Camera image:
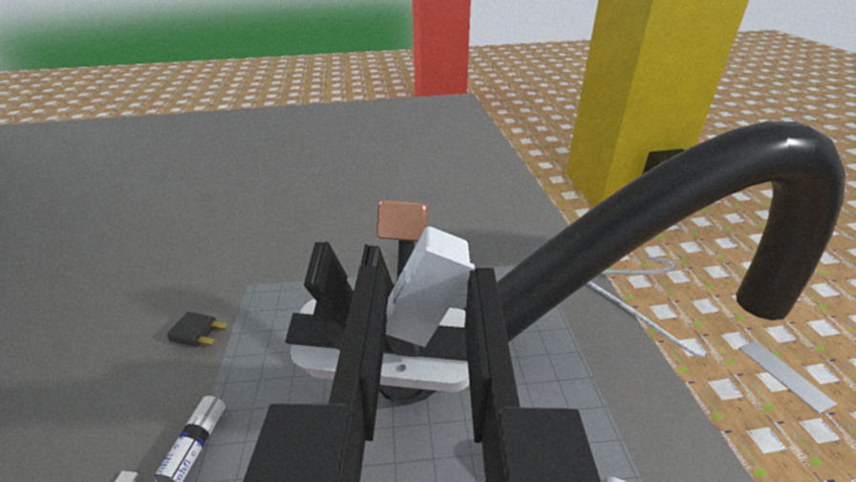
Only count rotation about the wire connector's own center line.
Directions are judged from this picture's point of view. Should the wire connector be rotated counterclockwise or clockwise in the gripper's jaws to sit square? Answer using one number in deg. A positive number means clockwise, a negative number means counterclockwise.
-24
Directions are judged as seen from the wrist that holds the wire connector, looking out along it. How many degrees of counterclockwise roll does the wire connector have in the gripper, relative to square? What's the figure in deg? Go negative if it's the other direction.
-24
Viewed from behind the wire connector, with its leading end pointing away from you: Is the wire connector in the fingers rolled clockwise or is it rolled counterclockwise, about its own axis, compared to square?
clockwise
